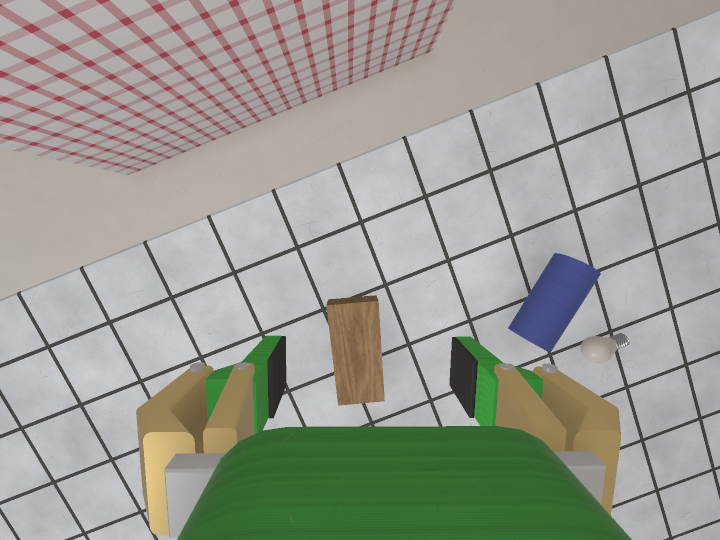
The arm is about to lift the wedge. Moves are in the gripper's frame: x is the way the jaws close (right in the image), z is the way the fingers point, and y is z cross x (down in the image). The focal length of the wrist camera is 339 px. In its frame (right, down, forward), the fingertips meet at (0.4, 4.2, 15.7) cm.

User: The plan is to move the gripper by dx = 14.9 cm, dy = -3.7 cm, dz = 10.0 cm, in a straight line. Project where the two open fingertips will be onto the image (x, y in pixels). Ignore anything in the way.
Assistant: (510, 260) and (609, 261)

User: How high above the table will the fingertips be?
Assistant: 4.7 cm

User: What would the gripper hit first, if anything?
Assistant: Nothing

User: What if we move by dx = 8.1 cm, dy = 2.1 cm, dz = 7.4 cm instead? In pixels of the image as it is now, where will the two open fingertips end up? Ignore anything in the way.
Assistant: (423, 346) and (531, 346)

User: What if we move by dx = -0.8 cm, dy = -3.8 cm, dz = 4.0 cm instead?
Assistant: (284, 267) and (419, 268)

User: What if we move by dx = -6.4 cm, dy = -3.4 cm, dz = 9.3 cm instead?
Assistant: (218, 262) and (325, 263)

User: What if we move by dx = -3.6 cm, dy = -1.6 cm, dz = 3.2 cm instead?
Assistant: (229, 308) and (369, 309)

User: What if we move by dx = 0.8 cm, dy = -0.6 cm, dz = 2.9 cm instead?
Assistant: (311, 327) and (450, 328)

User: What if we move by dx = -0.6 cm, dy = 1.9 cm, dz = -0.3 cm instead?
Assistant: (271, 403) and (436, 403)

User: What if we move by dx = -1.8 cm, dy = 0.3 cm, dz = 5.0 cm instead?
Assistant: (271, 331) and (396, 332)

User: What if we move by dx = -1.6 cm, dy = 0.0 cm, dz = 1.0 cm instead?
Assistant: (257, 353) and (412, 353)
